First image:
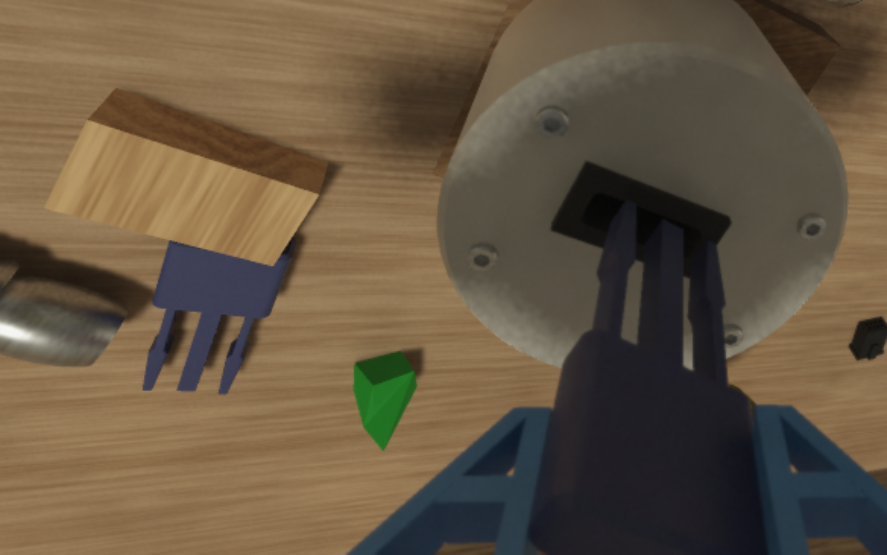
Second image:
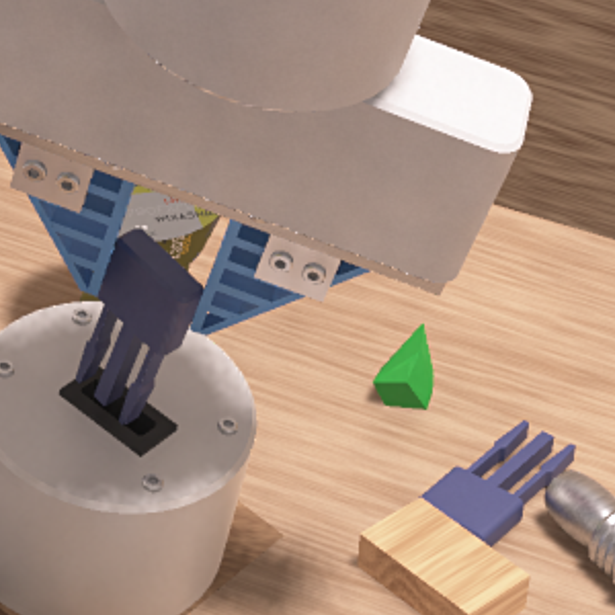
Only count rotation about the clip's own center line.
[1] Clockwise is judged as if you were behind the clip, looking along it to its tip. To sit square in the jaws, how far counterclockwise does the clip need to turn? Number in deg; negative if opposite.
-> 30
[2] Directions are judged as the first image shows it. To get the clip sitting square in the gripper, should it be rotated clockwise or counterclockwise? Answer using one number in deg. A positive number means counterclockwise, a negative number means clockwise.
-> 30
